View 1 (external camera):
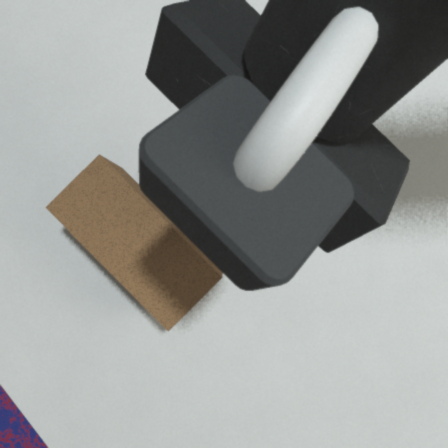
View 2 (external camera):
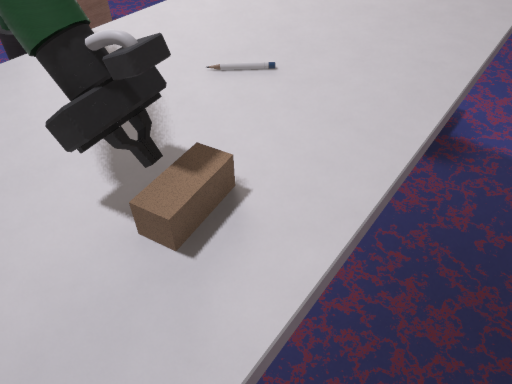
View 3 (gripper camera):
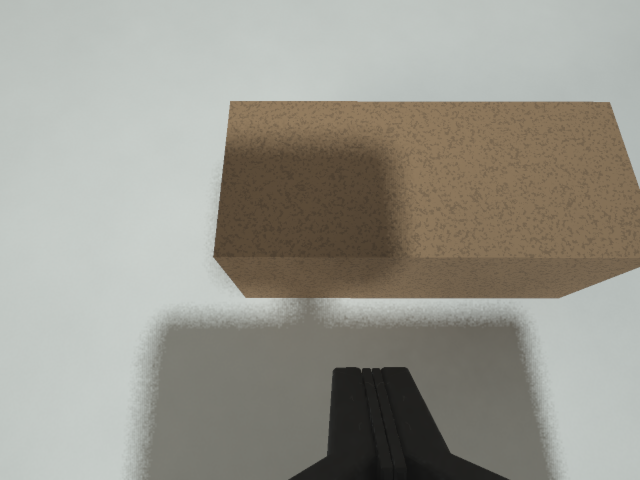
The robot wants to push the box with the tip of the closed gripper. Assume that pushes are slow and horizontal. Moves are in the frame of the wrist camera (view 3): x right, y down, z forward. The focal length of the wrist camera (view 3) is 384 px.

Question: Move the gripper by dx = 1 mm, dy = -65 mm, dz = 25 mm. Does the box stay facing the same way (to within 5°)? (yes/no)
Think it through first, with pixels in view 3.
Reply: The push goes from (369, 397) to (361, 160).
In view 3, it goes mostly up.
The center of mass is at (410, 209). Projected to the push's height, it's at (416, 196).
The push's line passes left of the center of mass.
Pushing up, left of the center of mass, turns it clockwise.
Answer: no
